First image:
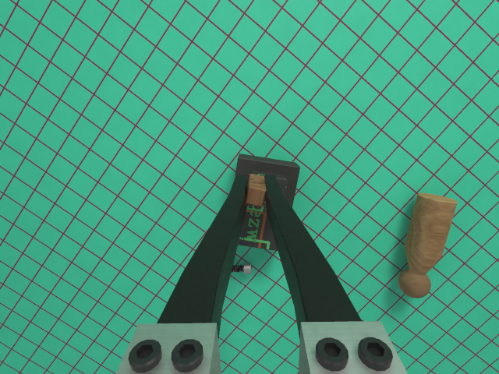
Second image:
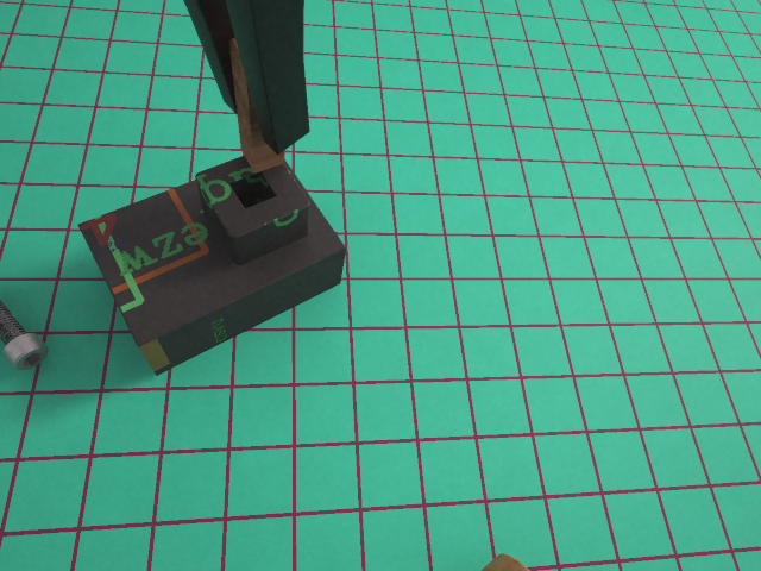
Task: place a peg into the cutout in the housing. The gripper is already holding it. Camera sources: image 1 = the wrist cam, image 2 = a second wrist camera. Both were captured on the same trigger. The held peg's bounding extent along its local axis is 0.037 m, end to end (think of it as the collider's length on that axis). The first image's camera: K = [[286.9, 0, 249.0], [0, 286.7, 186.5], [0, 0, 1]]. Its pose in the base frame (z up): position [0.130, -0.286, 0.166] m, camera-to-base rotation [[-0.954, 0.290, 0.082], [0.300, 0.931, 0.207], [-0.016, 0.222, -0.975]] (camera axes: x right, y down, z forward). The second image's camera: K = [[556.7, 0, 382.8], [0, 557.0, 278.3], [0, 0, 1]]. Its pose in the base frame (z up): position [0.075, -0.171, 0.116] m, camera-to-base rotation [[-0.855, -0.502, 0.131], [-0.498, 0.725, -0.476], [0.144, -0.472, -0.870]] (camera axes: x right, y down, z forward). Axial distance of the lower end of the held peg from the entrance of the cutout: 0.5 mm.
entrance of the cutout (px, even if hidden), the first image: (266, 194)
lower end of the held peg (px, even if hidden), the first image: (255, 181)
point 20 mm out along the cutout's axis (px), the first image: (267, 203)
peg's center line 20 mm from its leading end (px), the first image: (255, 189)
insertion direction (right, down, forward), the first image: [0.02, -0.22, 0.97]
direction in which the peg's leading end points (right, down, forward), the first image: [0.02, -0.22, 0.98]
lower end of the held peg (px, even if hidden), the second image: (263, 157)
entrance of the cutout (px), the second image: (252, 188)
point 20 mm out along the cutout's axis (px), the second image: (247, 137)
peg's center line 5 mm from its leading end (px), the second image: (262, 145)
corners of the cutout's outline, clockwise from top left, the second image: (228, 182), (260, 170), (276, 195), (244, 208)
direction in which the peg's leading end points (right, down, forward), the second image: [-0.14, 0.47, 0.87]
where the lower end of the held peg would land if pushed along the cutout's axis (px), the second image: (263, 159)
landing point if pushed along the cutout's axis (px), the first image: (255, 181)
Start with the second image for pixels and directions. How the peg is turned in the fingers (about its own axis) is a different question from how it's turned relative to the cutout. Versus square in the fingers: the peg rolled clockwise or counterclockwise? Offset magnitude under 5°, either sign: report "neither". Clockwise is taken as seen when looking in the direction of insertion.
clockwise
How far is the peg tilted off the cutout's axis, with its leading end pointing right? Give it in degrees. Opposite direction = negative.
0
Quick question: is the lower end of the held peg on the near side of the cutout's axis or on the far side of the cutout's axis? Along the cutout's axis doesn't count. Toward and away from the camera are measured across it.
far side
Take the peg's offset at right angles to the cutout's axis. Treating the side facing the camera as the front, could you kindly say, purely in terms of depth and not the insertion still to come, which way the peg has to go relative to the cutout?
Toward the front
